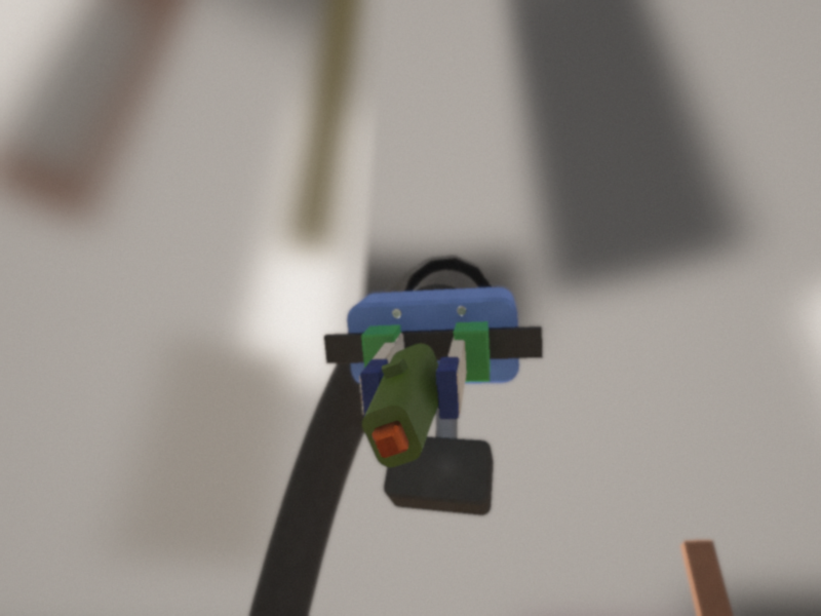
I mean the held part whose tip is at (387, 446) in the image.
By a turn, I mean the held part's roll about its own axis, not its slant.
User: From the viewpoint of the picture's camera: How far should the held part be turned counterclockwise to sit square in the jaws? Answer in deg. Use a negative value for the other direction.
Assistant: -19
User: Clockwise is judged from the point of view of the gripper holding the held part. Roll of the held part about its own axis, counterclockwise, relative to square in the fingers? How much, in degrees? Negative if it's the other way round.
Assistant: -19
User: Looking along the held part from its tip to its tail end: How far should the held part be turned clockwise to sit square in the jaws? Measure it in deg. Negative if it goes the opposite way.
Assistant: +19
